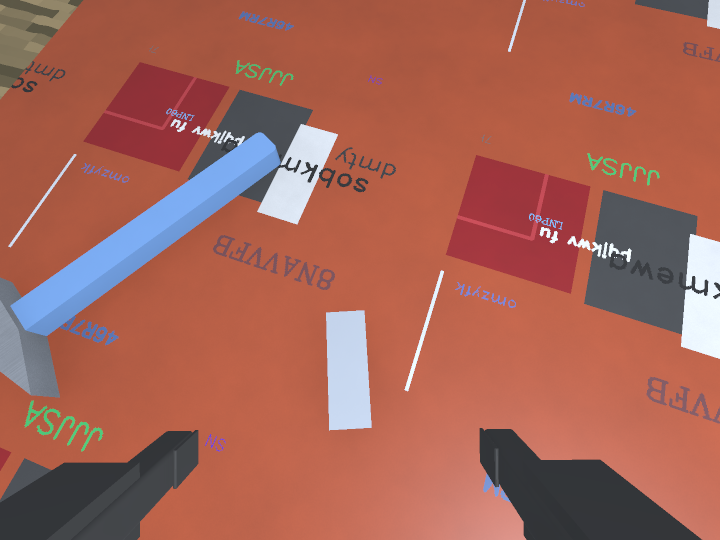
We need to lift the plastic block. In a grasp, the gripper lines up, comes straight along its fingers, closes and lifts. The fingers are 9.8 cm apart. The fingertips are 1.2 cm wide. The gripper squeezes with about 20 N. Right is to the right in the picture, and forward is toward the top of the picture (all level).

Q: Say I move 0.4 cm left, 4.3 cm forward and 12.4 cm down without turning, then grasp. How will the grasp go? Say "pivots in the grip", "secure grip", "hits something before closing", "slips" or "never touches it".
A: secure grip

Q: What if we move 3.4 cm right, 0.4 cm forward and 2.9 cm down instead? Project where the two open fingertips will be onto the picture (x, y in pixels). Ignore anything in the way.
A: [308, 433] and [543, 431]

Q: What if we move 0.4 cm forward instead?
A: [200, 433] and [478, 431]
